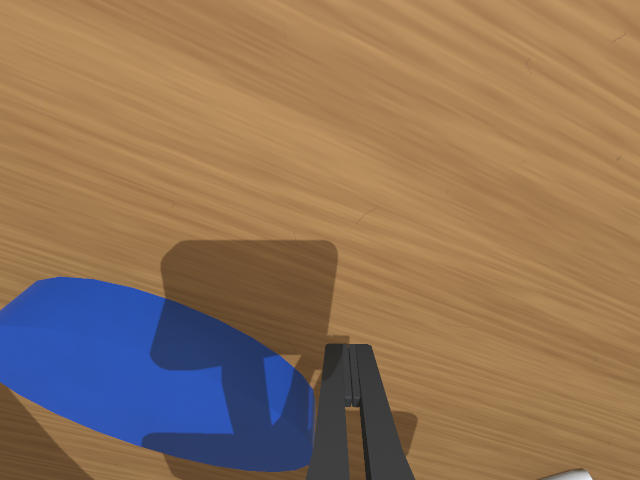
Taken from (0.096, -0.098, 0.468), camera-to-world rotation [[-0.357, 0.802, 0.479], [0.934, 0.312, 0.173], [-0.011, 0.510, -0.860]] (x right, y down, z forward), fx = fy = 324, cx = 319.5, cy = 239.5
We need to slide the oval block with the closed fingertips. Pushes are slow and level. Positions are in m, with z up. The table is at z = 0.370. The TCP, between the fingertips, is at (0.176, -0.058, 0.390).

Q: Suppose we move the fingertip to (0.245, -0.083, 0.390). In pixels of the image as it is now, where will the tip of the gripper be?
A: (231, 435)

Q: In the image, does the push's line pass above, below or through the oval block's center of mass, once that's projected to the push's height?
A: Below it

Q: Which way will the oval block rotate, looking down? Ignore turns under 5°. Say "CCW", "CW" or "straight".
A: CW
